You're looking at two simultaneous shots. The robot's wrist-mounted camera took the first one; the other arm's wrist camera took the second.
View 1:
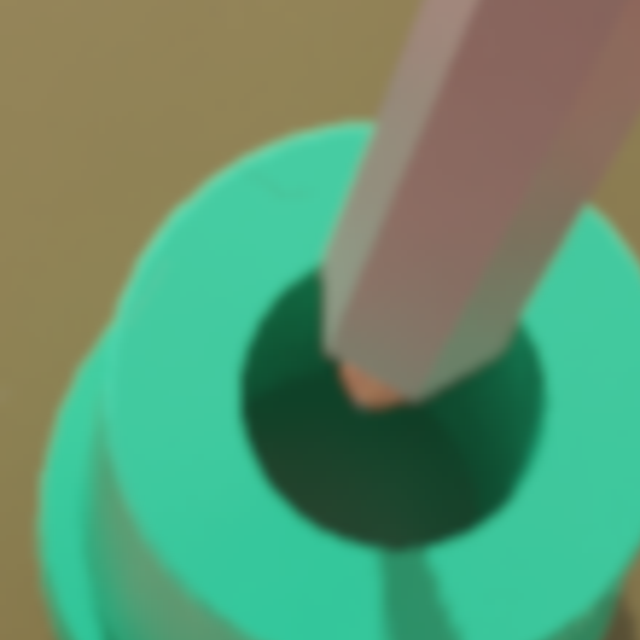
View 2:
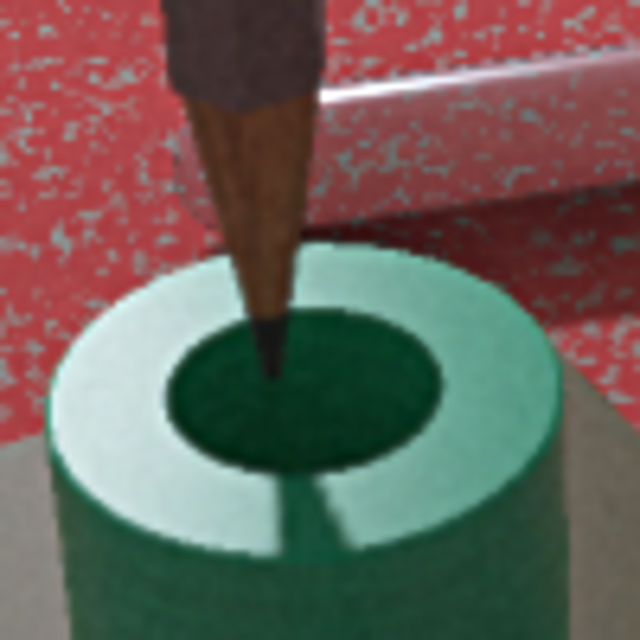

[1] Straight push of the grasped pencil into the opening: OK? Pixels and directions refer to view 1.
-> Yes. It's lined up and straight, so slide it straight in.
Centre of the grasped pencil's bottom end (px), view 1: [364, 400]
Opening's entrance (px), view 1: [393, 398]
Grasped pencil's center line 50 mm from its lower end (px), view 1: [499, 123]
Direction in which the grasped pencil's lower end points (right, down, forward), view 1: [-0.01, 0.26, 0.97]
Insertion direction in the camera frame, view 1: [-0.01, 0.26, 0.97]
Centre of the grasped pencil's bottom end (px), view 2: [273, 376]
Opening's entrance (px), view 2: [303, 389]
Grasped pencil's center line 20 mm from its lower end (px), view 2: [249, 71]
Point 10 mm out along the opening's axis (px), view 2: [292, 243]
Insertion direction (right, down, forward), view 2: [0.06, 0.84, 0.54]
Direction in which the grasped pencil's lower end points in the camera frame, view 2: [0.06, 0.84, 0.53]
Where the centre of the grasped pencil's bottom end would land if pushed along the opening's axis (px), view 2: [274, 393]
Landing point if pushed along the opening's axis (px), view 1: [362, 405]
